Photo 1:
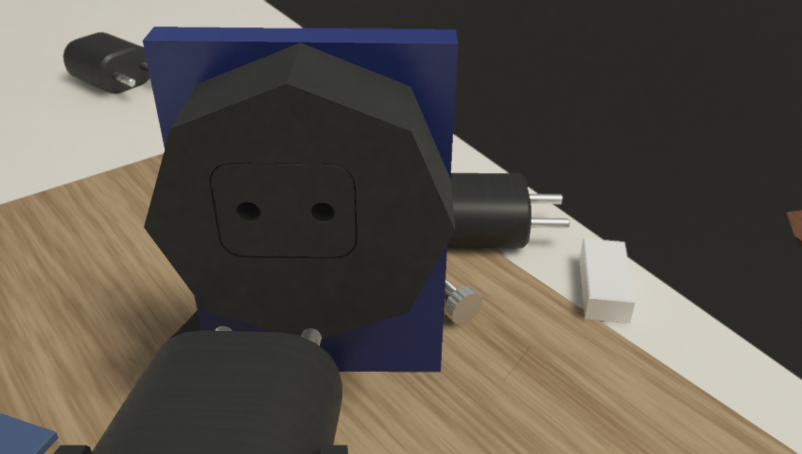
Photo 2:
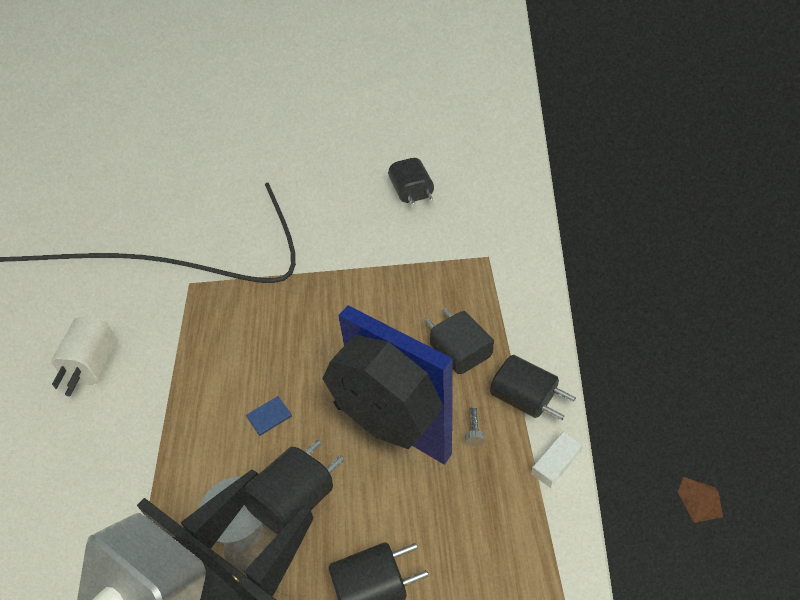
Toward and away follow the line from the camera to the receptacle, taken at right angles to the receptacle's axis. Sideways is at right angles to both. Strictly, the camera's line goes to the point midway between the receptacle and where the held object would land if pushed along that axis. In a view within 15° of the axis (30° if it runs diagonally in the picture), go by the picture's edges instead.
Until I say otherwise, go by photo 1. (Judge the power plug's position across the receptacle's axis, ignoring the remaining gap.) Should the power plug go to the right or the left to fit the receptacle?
It should go to the left.
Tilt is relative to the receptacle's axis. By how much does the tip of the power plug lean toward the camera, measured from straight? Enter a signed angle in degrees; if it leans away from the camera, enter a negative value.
-10°
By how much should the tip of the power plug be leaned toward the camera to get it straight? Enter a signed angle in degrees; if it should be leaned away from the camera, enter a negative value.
10°
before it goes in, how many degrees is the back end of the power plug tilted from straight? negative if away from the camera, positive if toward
+10°
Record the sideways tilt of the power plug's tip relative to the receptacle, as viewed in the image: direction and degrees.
Right, 5°
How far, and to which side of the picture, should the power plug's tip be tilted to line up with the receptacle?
5° to the left
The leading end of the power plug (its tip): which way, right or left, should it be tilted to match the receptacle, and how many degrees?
Left, 5°
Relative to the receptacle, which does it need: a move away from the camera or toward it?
toward
